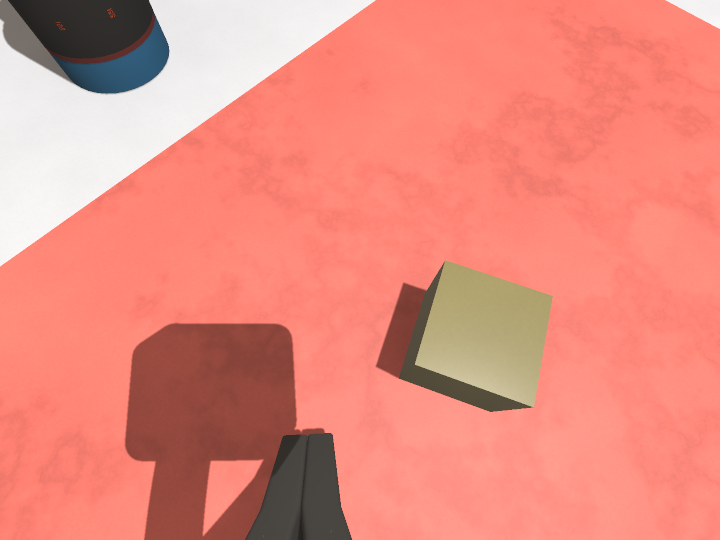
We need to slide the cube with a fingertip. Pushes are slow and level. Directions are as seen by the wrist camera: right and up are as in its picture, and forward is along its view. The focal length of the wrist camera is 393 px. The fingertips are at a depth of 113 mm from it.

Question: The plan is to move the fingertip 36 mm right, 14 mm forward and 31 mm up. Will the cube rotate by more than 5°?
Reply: Yes

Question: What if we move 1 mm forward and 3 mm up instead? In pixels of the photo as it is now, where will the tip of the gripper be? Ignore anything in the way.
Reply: (309, 450)

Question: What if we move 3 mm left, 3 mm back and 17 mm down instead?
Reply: (297, 526)

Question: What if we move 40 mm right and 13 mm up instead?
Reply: (449, 416)
